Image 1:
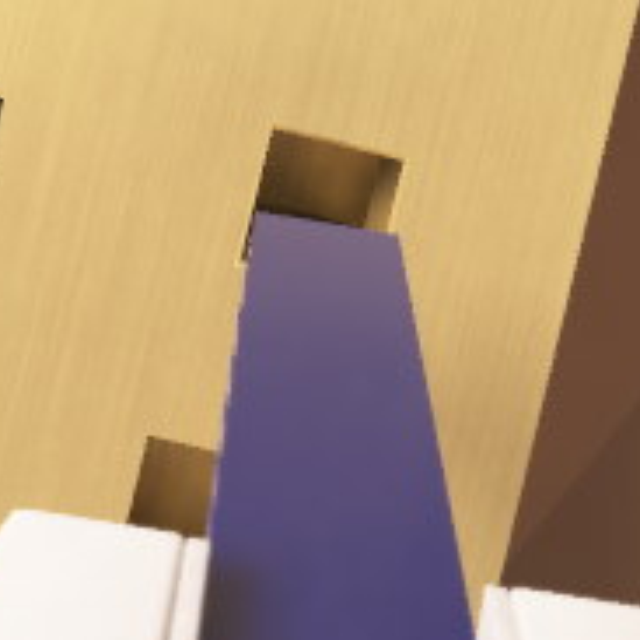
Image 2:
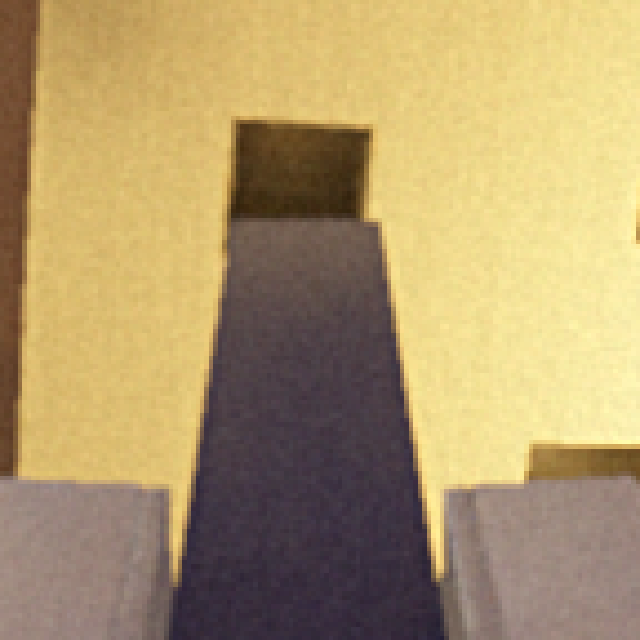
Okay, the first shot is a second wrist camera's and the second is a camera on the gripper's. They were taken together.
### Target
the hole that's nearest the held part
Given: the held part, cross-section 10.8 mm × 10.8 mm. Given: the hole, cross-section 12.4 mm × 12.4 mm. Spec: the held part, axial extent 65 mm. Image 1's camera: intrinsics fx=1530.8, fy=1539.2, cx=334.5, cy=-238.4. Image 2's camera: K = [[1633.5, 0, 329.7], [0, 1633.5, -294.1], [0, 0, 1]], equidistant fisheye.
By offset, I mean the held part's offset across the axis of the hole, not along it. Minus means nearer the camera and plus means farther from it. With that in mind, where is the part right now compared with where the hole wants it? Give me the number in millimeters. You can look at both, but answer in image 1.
-0.7 mm
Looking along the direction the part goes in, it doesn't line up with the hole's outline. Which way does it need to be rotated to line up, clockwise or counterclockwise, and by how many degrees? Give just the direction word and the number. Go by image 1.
clockwise 5
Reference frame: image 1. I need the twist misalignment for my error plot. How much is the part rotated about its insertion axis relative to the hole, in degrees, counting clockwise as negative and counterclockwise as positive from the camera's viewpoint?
5°
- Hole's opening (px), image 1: [322, 212]
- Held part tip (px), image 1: [315, 295]
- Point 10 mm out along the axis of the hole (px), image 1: [322, 245]
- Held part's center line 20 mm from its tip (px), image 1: [315, 403]
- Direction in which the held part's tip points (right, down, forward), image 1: [-0.01, 0.02, 1.00]
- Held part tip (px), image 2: [306, 290]
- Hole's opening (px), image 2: [297, 192]
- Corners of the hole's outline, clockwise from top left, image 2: [231, 119], [373, 130], [361, 263], [222, 252]
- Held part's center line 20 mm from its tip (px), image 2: [306, 394]
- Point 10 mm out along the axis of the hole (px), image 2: [296, 225]
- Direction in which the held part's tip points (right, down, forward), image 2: [-0.01, 0.02, 1.00]
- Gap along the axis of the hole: 24.9 mm
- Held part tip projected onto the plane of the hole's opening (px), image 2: [305, 198]
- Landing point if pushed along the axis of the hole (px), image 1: [314, 204]
